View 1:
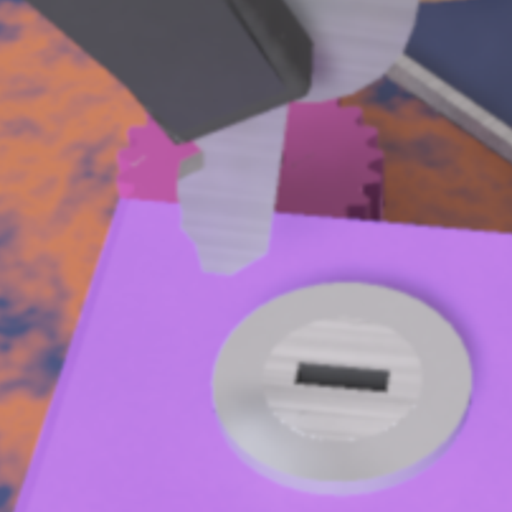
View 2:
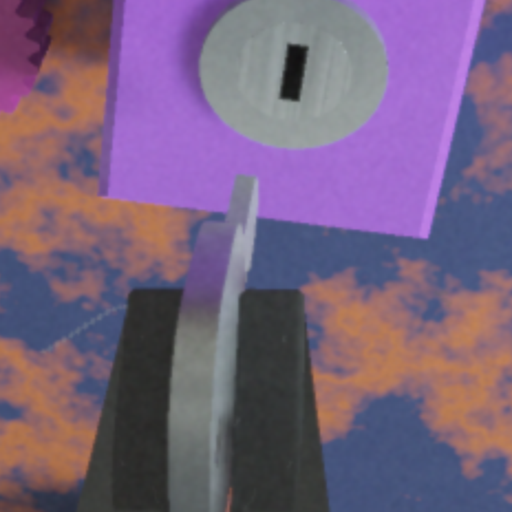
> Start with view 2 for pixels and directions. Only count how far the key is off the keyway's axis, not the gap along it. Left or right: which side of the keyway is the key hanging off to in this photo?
left

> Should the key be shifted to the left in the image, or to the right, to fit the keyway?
It should be shifted to the right.

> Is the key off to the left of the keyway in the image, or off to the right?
It's off to the left.

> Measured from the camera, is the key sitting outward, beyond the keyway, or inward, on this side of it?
Outward

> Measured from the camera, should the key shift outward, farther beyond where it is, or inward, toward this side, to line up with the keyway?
Inward

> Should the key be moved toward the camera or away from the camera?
toward the camera

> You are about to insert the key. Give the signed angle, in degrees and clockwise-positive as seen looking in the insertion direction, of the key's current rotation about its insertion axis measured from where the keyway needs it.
-7°

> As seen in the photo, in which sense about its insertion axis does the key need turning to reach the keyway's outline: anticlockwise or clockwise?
clockwise

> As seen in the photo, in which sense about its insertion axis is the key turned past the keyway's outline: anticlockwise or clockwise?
anticlockwise

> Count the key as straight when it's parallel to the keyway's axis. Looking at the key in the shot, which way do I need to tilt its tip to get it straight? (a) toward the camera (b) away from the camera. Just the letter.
a

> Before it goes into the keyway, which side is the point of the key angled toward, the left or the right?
It's angled toward the right.
